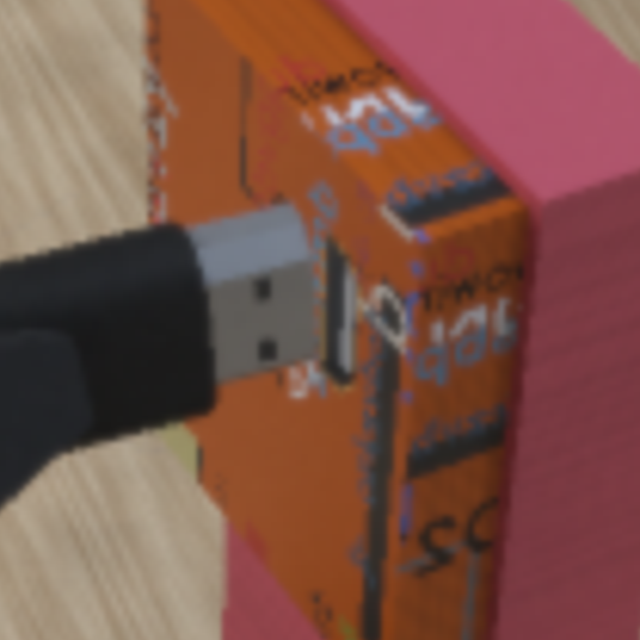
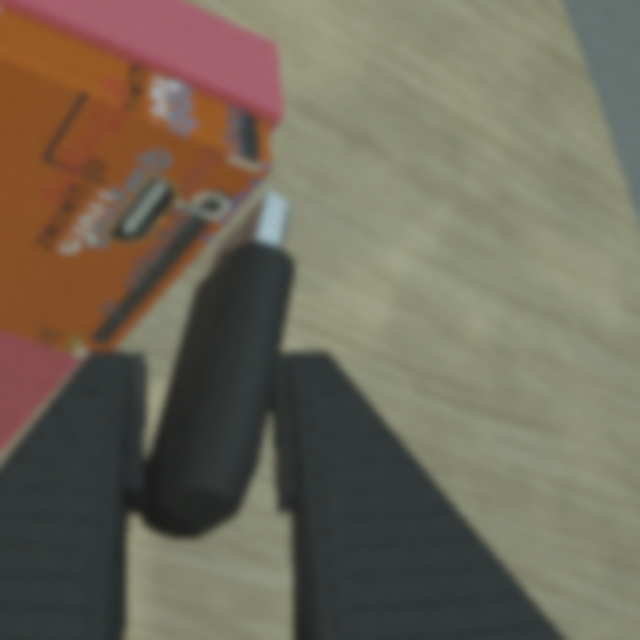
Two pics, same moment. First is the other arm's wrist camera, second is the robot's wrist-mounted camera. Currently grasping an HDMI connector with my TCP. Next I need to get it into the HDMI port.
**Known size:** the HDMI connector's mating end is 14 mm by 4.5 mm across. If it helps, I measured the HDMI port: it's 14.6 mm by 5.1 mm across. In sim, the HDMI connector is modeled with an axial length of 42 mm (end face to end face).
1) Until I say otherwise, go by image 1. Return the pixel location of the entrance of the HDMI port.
(340, 320)
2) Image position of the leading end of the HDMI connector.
(307, 289)
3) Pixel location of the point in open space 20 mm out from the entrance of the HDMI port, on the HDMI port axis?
(128, 392)
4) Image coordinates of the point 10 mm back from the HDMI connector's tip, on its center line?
(185, 320)
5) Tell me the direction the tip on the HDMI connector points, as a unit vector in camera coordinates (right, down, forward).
[0.90, -0.26, 0.34]
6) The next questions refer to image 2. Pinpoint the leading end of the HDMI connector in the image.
(255, 227)
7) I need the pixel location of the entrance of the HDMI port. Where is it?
(144, 212)
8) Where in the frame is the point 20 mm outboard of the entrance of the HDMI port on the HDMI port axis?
(137, 325)
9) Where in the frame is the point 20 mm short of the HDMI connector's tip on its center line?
(228, 348)
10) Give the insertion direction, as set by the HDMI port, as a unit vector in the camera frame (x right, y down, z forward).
[0.00, -0.66, 0.75]
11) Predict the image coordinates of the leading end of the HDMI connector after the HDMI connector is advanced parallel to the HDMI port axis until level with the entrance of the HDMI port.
(253, 176)
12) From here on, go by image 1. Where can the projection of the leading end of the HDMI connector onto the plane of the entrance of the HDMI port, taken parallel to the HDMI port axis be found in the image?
(409, 254)
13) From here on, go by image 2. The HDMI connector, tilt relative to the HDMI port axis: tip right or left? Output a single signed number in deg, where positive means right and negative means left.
12
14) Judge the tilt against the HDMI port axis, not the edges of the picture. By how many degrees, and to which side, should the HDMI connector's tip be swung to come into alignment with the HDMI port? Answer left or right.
12 degrees, left
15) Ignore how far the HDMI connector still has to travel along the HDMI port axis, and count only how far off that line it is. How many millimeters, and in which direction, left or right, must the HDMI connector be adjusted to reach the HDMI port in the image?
15 mm, left
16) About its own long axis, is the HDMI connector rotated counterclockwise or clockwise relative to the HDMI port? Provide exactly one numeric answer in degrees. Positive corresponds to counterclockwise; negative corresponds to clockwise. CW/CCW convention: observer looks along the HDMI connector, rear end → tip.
1
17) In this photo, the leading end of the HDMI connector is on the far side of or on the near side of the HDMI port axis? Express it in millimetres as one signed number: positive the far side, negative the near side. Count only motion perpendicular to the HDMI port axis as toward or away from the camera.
-7
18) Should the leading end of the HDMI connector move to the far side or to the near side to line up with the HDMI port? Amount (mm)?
7 mm to the far side
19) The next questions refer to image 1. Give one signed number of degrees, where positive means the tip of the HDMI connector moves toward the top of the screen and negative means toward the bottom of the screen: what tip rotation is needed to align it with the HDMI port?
4
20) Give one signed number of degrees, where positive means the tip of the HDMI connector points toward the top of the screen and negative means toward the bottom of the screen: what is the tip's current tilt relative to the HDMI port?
-4
